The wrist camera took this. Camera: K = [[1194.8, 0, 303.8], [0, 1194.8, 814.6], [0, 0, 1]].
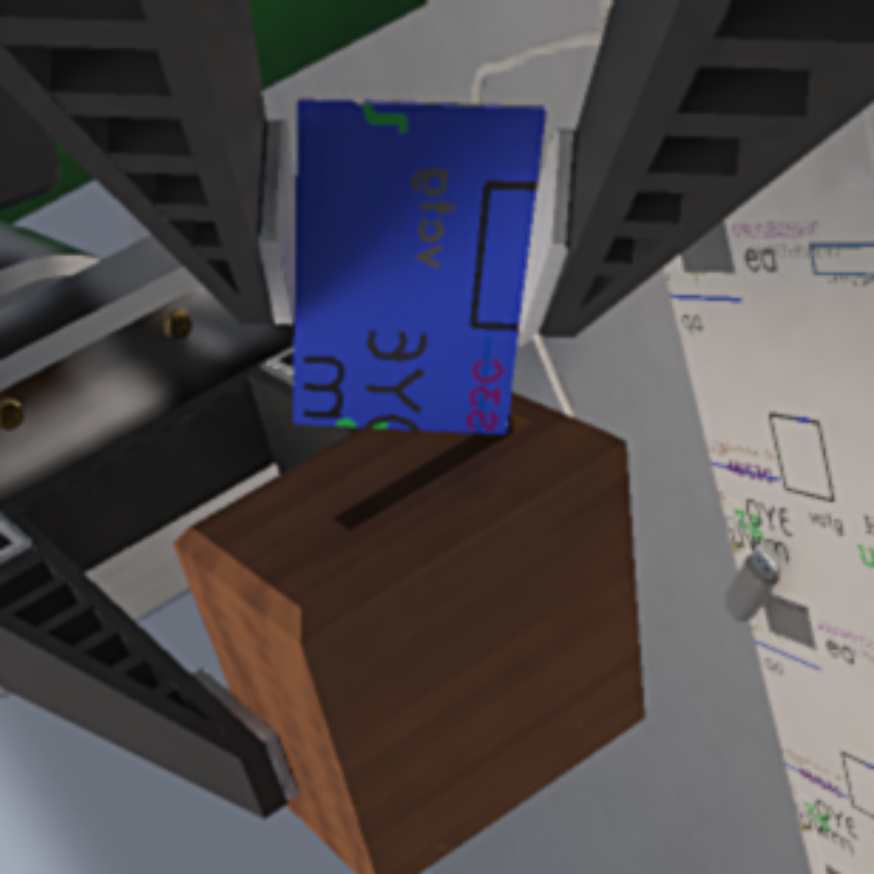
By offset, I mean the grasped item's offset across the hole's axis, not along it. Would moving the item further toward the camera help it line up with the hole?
Yes
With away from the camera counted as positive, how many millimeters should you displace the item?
-5 mm
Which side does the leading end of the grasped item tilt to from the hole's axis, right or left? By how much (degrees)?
15° left
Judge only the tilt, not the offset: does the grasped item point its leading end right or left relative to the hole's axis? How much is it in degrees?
15° left
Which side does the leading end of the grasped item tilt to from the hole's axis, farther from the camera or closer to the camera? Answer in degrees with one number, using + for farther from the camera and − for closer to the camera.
-5
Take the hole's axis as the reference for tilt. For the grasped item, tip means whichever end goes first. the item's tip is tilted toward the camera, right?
yes
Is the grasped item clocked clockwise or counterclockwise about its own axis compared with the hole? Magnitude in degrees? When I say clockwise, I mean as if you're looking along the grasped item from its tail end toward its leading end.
37° clockwise
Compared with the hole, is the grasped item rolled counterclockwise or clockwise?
Clockwise
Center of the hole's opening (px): (432,469)
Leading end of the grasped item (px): (399,426)
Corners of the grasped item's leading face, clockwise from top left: (295,417), (505,427), (505,435), (293,424)
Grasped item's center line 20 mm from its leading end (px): (412,237)
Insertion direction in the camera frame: [0.25, 0.67, 0.70]
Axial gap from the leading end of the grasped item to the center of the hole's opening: 3 mm
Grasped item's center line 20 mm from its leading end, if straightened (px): (361,249)
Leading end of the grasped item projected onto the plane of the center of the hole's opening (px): (404,451)
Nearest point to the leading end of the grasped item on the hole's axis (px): (427,444)
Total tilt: 16°
